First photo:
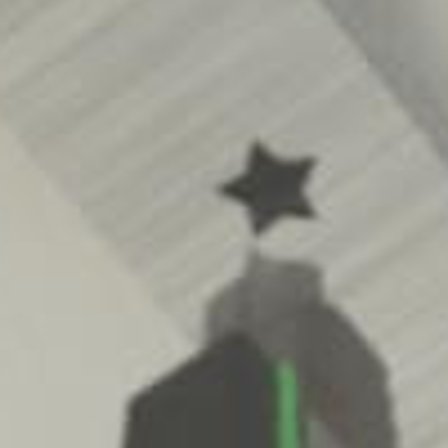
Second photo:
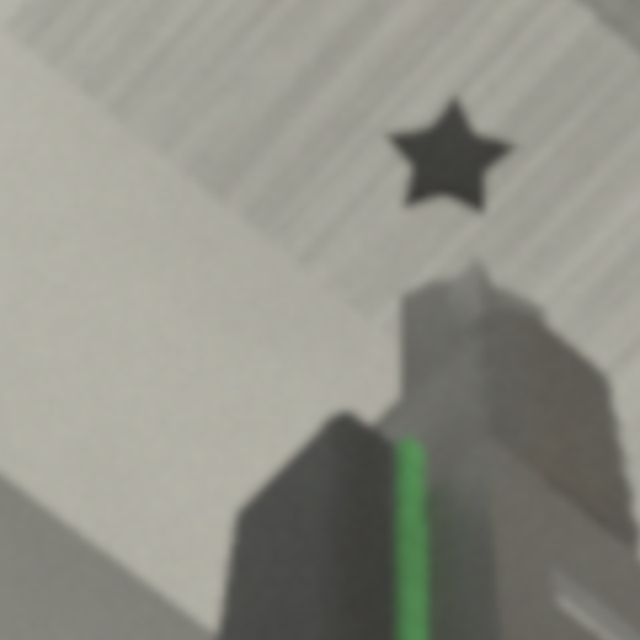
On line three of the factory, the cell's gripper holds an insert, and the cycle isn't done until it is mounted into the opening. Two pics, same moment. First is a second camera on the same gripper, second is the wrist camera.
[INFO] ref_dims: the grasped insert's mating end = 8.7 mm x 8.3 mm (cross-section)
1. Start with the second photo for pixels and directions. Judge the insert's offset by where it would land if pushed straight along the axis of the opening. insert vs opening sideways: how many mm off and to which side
1 mm, right

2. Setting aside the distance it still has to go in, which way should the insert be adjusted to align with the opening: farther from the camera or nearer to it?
Nearer
